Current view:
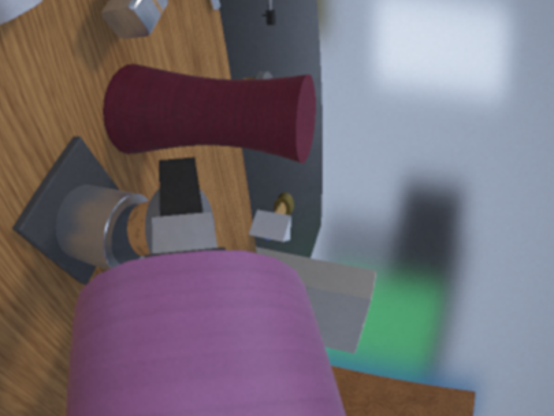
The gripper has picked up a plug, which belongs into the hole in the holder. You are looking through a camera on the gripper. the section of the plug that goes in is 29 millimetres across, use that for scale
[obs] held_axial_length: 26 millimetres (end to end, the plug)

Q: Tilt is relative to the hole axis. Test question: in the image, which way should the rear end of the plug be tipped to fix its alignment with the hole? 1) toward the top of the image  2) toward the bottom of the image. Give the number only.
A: 2
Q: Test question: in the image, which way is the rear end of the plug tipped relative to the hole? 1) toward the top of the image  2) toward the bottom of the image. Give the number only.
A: 1
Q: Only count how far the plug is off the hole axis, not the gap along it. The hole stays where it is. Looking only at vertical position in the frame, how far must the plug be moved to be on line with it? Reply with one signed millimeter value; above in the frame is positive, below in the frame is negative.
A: -4.1 mm
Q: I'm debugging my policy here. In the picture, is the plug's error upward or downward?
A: Upward
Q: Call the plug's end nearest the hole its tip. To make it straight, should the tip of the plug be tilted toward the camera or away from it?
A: The tip should be tilted 9° toward the camera.
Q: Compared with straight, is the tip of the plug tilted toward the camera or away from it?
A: The tip is tilted 9° away from the camera.
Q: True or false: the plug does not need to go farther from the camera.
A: True
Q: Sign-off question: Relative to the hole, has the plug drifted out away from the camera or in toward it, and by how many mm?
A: Out away from the camera, 3.8 mm
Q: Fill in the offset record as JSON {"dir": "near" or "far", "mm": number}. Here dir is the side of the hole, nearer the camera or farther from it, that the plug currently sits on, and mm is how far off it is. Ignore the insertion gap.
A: {"dir": "far", "mm": 3.8}
